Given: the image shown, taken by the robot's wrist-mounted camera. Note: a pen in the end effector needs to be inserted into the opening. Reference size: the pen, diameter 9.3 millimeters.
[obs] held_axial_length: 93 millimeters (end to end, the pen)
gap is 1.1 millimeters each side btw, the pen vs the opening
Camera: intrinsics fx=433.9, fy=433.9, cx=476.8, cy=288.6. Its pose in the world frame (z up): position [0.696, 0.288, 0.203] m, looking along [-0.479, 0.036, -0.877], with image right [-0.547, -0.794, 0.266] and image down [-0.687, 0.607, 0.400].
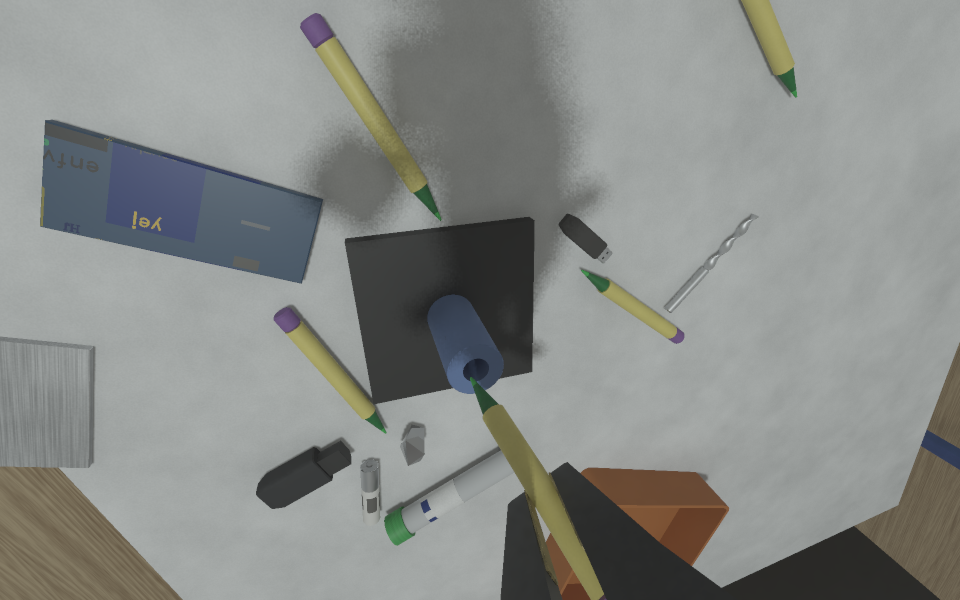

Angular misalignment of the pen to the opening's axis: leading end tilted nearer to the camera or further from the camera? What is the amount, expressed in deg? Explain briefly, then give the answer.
Leading end at (470, 377)
50 mm back along its center line: (538, 485)
If it were straight, that would be at (512, 472)
The difference has a component of 30.9 px further from the camera
At about 2.12 px/mm, that's 30.9 / 2.12 = 14.6 mm
Its rear end leans asin(14.6 / 50) = 17° that way, so its leading end points nearer to the camera
So: Nearer, 17°

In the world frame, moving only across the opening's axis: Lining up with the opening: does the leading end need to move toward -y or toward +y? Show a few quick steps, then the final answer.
Move to the right ≈ 3.2 mm, along [-0.26, -0.97, 0.00]
Move further from the camera ≈ 1.5 mm, along [-0.97, 0.26, 0.00]
y: 3.2 × -0.97 + 1.5 × 0.26 = -2.7 mm
So: -y

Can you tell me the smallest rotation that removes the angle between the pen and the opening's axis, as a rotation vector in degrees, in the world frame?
[-2, 18, 0]

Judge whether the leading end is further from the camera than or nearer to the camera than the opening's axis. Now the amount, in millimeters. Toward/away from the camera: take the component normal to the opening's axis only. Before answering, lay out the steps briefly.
Leading end at (470, 377), opening at (476, 370)
Gap along the axis ≈ 4.8 mm
Pushed straight in, it lands at (467, 370)
Its miss has a component of 2.9 px nearer to the camera
Scale that way ≈ 1.92 px/mm
Offset = 2.9 / 1.92 = 1.5 mm
So: Nearer, 1.5 mm

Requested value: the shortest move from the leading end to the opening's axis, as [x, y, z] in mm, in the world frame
[-2.3, -2.8, 0.0]

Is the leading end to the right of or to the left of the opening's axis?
Left

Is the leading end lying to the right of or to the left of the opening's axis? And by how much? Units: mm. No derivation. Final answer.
Left, 3.2 mm

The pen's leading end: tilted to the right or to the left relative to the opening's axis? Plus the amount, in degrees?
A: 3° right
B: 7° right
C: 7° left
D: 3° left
C

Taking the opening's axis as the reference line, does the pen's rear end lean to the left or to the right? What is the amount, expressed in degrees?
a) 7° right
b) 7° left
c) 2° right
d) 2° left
a
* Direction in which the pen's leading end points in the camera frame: [-0.46, -0.57, 0.68]
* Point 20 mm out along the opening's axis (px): (490, 400)
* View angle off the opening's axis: 38°
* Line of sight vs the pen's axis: 56°
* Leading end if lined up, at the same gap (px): (479, 376)
